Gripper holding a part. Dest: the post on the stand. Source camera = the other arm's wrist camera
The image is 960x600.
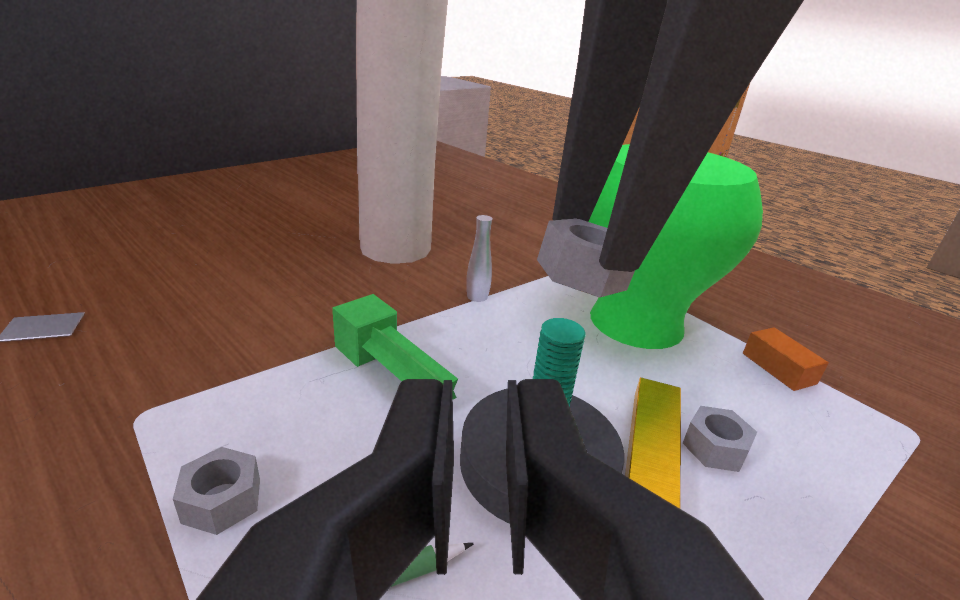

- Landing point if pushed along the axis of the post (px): (568, 338)
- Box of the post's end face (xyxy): [542, 317, 584, 340]
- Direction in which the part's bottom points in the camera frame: [-0.23, 0.87, 0.44]
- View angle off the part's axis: 70 degrees
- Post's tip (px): (563, 328)
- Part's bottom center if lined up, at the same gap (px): (575, 267)
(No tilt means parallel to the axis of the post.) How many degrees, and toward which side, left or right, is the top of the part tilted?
8 degrees, right
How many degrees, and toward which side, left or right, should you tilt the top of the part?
8 degrees, left
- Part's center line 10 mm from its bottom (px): (589, 252)
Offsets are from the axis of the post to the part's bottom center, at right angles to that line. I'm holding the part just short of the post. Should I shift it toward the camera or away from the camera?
I should shift it away from the camera.
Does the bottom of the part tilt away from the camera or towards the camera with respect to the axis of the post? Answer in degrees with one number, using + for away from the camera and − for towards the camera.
-5
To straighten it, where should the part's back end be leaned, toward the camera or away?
It should be leaned toward the camera.
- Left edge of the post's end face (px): (543, 324)
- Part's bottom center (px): (581, 275)
